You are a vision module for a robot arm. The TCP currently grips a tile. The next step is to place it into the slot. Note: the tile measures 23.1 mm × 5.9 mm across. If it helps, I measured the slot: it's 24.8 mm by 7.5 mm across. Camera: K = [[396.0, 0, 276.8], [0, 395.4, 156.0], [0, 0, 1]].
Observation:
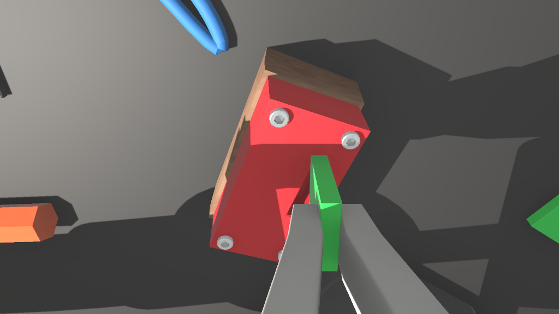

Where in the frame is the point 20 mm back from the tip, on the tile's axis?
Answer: (323, 209)
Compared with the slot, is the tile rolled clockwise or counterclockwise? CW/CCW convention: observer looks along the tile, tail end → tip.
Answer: Counterclockwise
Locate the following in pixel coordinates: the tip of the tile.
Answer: (317, 183)
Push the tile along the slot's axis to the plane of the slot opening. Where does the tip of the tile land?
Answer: (315, 175)
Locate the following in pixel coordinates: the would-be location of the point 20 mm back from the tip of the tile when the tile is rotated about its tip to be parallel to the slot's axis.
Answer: (325, 220)
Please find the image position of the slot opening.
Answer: (307, 195)
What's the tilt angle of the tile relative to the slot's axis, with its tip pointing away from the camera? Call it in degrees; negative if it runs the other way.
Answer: +13
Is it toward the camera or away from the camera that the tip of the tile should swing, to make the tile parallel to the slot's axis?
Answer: Toward
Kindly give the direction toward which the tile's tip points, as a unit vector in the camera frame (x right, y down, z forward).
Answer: [0.00, -0.37, 0.93]
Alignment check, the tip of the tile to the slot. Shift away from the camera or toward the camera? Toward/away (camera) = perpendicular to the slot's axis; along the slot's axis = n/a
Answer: Away
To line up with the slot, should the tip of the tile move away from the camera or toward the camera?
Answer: Away
